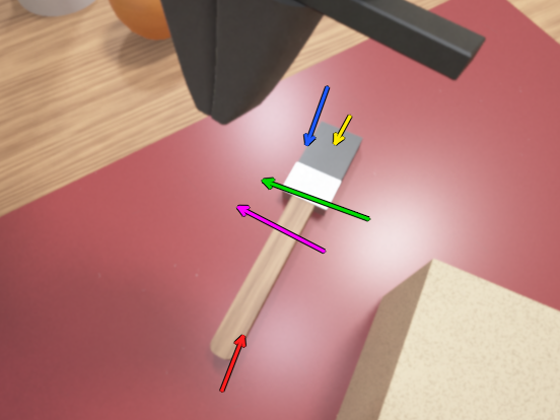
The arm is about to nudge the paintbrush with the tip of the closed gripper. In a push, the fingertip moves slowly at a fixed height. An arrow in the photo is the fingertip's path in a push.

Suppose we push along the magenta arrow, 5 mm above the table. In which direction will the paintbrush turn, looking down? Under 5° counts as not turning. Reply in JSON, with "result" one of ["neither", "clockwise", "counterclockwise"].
{"result": "clockwise"}
